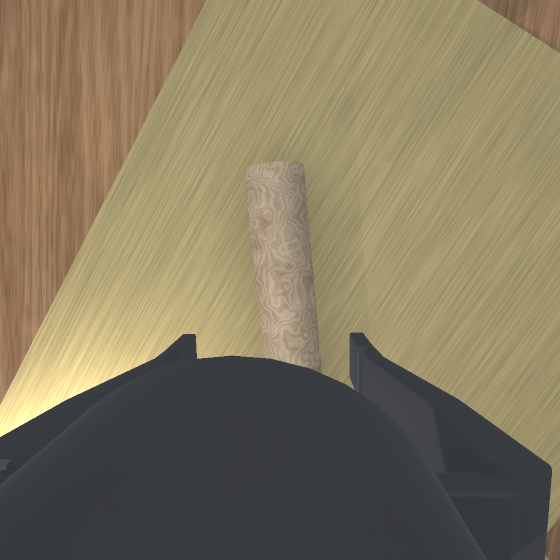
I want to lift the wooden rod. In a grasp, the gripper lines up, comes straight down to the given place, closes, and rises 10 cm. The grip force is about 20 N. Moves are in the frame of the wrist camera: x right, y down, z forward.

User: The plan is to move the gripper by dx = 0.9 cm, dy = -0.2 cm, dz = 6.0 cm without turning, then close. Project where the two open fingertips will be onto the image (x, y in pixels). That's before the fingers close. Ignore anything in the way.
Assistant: (233, 333) and (345, 332)

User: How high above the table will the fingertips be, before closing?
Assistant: 3.2 cm

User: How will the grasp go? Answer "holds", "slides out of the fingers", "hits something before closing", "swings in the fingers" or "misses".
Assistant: slides out of the fingers
